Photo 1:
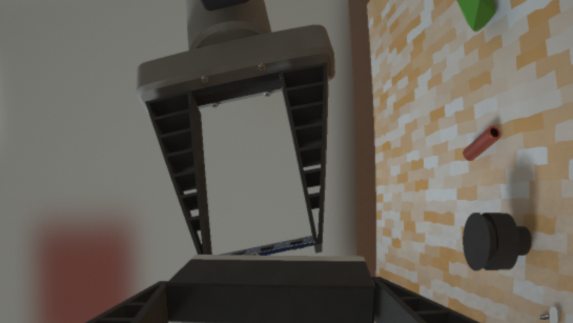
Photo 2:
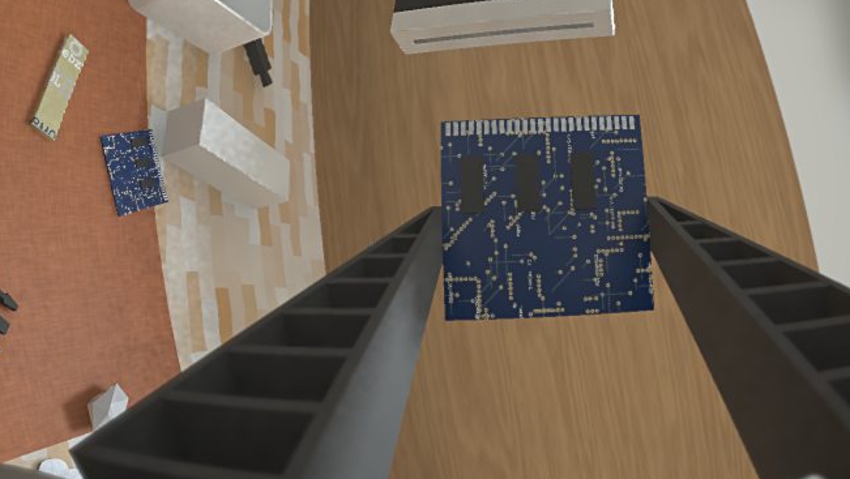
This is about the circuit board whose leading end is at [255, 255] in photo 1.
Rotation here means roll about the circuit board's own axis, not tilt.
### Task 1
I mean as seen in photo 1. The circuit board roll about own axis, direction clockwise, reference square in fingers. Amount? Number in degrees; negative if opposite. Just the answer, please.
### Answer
-1.1
